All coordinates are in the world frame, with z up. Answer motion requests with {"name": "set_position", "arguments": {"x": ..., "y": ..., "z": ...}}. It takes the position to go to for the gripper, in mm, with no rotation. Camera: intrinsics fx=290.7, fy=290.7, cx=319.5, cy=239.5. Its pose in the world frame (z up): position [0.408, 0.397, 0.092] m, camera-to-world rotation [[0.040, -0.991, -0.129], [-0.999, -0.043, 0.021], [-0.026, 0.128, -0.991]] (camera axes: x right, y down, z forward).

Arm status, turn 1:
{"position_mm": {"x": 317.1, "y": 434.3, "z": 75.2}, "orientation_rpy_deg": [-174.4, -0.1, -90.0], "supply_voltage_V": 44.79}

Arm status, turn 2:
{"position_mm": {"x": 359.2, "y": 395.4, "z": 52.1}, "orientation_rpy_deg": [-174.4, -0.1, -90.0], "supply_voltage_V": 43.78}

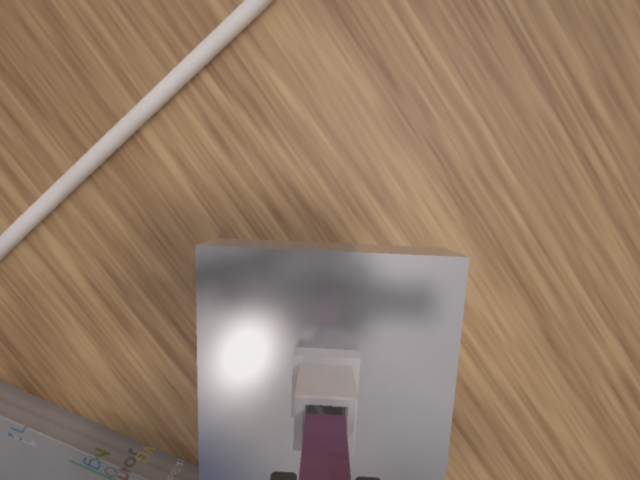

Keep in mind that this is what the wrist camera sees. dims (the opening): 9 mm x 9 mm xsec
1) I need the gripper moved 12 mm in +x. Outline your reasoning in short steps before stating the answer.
Now at {"x": 359.2, "y": 395.4, "z": 52.1}
Move by {"x": 12.0, "y": 0.0, "z": 0.0}
x: 359.2 + 12.0 = 371.2
y: 395.4 + 0.0 = 395.4
z: 52.1 + 0.0 = 52.1
=> {"name": "set_position", "arguments": {"x": 371.2, "y": 395.4, "z": 52.1}}
